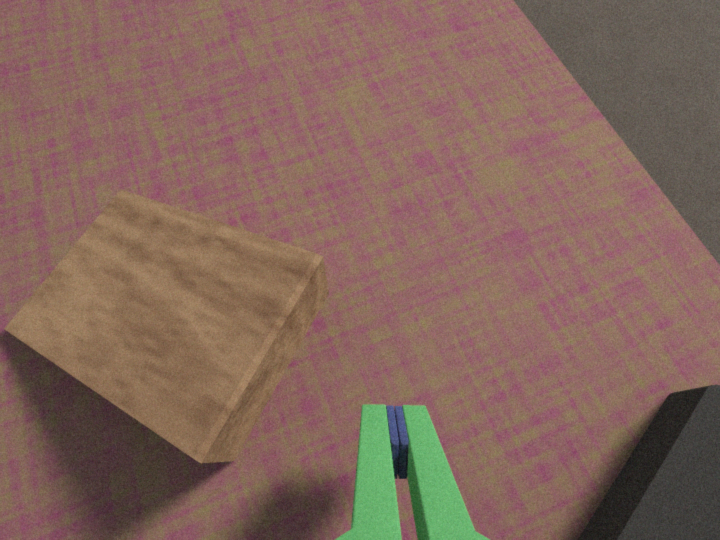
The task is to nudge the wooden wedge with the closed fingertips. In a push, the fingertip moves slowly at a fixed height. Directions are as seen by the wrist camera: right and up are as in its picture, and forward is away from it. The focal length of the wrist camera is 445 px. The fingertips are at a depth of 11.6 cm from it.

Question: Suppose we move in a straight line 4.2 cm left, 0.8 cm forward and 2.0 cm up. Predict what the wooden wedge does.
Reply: It slides along with almost no turn.

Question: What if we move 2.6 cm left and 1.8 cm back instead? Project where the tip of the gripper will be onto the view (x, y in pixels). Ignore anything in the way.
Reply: [279, 449]

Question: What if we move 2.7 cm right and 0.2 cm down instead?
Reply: [496, 429]

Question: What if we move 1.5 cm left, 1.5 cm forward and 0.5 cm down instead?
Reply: [337, 419]

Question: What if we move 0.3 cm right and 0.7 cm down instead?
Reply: [405, 449]

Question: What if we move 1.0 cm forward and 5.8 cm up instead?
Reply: [390, 203]
